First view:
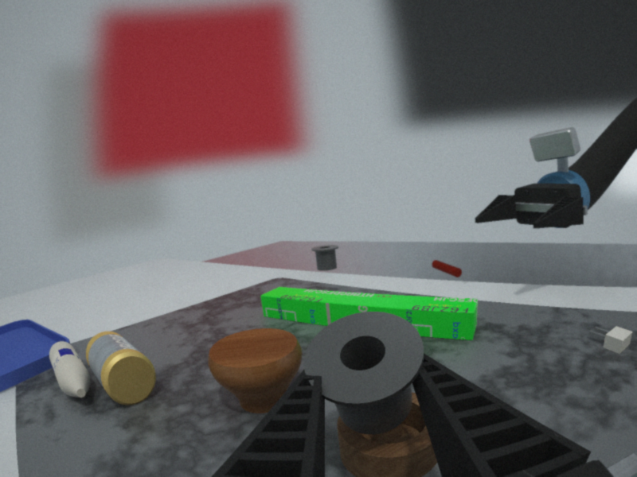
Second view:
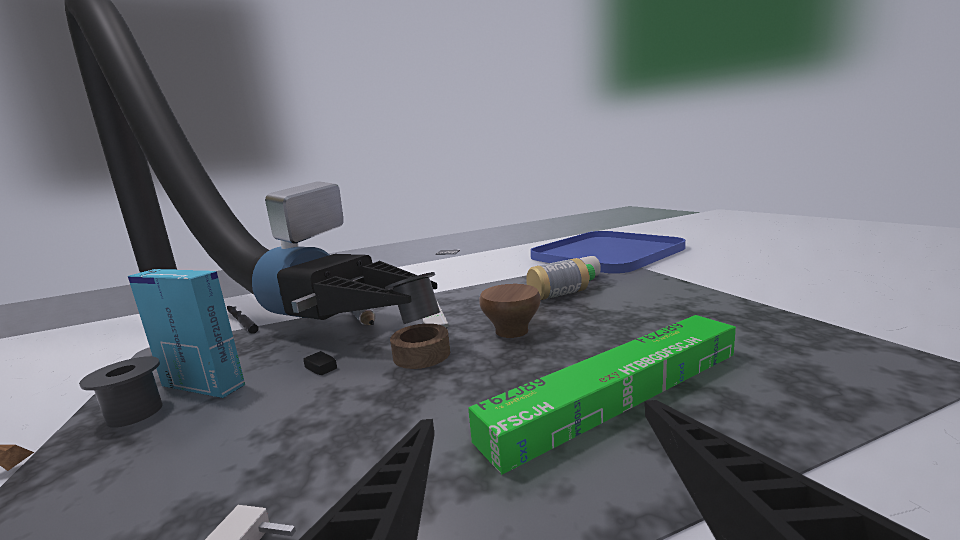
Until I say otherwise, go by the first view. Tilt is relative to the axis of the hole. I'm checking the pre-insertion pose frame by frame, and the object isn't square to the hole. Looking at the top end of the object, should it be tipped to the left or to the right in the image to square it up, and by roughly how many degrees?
To the right, about 5°
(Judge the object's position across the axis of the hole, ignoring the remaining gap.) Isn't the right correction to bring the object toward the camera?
No
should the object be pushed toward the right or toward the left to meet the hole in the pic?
toward the right
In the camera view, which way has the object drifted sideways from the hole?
To the left
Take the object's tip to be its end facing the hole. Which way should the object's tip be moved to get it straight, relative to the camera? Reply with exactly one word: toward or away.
toward
